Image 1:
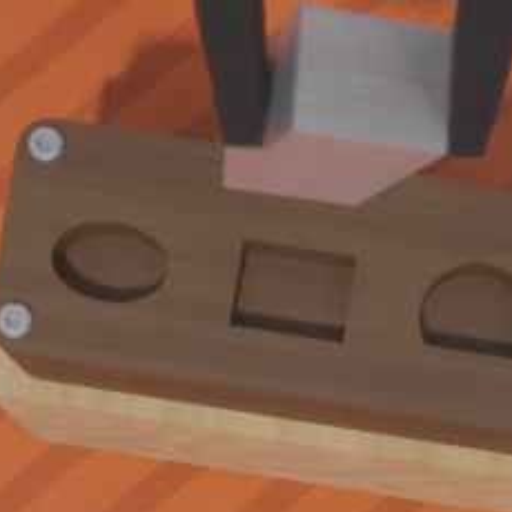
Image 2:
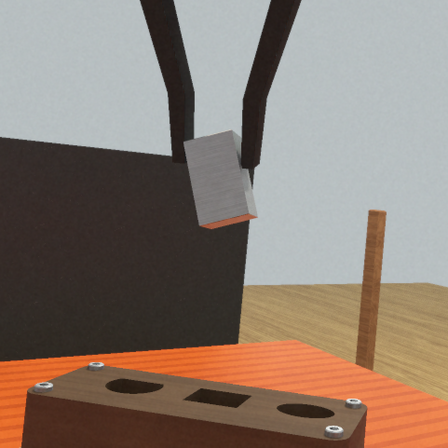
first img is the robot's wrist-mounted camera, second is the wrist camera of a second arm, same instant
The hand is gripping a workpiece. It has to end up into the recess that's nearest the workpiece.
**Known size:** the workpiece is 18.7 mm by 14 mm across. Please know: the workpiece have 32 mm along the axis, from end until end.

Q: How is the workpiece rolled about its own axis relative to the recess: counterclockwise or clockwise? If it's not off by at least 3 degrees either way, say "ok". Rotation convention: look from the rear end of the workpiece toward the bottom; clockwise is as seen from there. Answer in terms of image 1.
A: counterclockwise

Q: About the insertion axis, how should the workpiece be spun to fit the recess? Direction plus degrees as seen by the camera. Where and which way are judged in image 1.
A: CW 7°

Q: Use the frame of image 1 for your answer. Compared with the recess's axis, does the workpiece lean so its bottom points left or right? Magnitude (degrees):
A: left, 18 degrees

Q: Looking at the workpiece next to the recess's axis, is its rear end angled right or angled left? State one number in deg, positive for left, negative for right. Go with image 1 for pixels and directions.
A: -18

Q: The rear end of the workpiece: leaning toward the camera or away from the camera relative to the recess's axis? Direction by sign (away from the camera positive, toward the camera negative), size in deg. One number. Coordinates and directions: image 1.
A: -9

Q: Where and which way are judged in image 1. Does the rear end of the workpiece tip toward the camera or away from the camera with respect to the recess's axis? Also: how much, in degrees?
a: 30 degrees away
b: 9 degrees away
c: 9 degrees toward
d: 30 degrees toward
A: c

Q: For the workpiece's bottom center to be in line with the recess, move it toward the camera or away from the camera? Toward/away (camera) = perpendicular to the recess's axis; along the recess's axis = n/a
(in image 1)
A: toward

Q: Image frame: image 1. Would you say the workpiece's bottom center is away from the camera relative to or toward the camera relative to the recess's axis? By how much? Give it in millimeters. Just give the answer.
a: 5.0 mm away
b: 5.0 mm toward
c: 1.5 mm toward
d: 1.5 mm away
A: d
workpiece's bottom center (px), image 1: (292, 144)
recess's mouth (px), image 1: (293, 290)
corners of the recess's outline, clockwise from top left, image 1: (243, 238), (357, 256), (343, 343), (229, 325)
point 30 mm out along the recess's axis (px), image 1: (288, 238)
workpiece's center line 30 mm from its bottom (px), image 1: (368, 84)
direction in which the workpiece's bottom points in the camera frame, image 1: [-0.32, -0.08, 0.95]
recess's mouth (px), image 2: (218, 397)
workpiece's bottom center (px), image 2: (229, 221)
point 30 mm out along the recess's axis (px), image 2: (225, 316)
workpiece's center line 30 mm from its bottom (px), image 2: (214, 145)
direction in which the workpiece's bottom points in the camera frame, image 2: [0.23, 0.96, -0.18]
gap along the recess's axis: 65.1 mm
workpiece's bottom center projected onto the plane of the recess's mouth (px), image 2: (212, 398)
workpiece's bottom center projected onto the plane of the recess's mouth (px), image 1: (302, 281)

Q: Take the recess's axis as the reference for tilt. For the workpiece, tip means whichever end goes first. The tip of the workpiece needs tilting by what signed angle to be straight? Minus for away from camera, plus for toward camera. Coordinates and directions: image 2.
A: -12°

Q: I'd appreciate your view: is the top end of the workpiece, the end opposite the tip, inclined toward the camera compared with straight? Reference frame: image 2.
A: No
